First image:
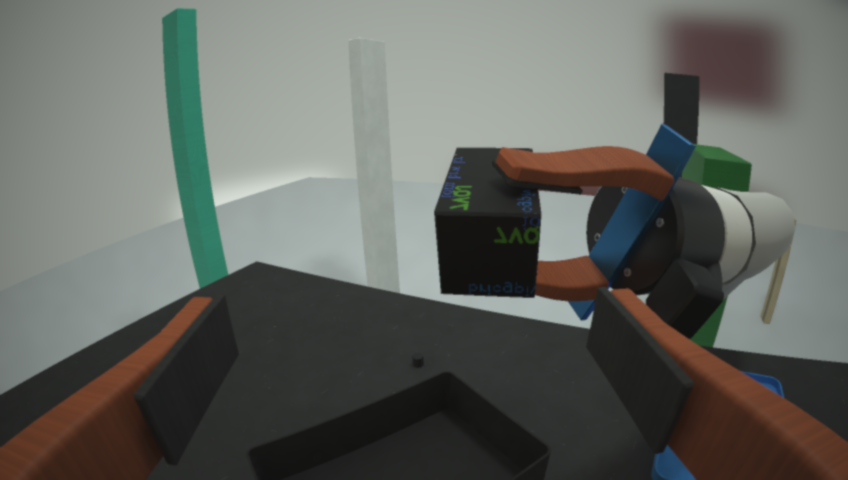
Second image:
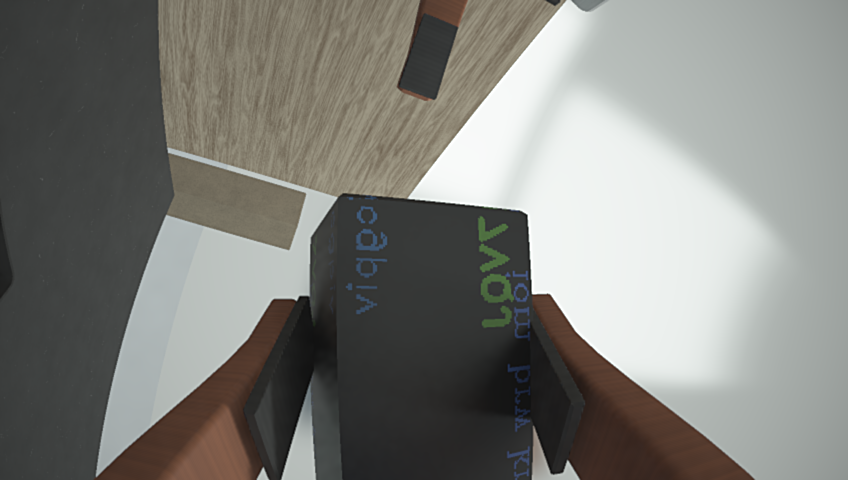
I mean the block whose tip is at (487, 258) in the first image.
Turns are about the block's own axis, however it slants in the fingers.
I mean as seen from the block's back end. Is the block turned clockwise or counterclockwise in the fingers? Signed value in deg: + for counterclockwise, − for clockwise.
-21
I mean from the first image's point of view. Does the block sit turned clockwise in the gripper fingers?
no
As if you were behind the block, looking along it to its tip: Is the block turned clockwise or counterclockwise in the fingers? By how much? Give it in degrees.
21 degrees clockwise
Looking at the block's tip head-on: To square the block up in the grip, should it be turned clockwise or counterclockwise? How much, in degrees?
21 degrees clockwise
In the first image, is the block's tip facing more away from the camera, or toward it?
toward
